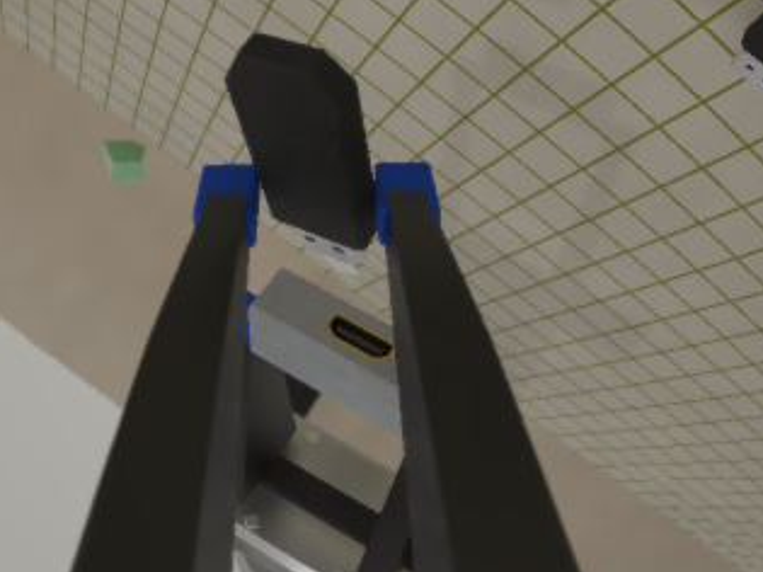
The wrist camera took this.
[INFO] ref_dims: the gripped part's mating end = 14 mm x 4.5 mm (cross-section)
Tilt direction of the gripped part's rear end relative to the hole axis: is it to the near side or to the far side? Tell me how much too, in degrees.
near side, 4 degrees
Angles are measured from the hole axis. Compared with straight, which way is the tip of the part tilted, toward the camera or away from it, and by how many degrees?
Away from the camera, 4°
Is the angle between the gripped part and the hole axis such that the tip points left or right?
right
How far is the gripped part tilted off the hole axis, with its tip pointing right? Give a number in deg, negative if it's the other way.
11
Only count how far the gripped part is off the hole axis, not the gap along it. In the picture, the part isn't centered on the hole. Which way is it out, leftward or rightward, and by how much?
Leftward, 7.2 mm
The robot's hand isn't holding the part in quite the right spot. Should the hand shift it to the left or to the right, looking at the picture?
It should shift it to the right.
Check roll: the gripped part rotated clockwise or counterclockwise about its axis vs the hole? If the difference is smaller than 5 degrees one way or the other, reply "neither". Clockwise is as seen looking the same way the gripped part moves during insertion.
neither
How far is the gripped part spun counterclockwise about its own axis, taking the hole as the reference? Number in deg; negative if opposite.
2
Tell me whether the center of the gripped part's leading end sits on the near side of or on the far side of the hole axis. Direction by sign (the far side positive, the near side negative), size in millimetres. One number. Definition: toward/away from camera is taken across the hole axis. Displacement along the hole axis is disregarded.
6.8
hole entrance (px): (359, 338)
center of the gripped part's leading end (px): (332, 247)
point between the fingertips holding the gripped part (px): (316, 179)
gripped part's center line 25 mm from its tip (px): (311, 165)
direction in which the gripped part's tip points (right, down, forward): [0.13, 0.56, 0.81]
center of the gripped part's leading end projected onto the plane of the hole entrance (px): (328, 307)
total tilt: 11 degrees
